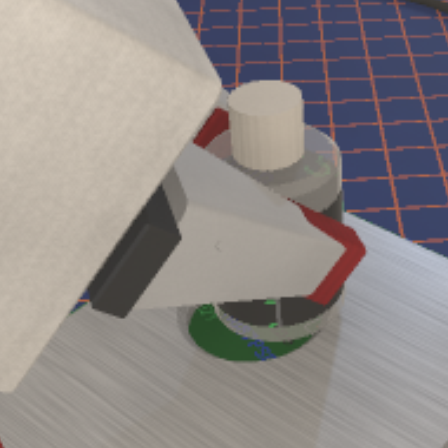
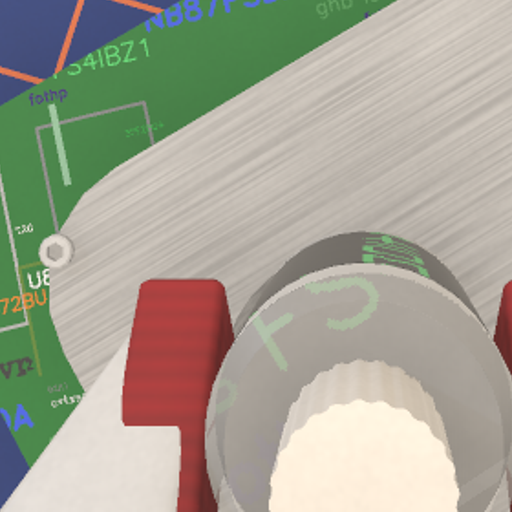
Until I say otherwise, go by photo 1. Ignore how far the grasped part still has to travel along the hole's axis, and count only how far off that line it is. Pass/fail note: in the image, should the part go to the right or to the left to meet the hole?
To the left
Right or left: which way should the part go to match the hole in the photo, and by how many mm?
Left, 6 mm
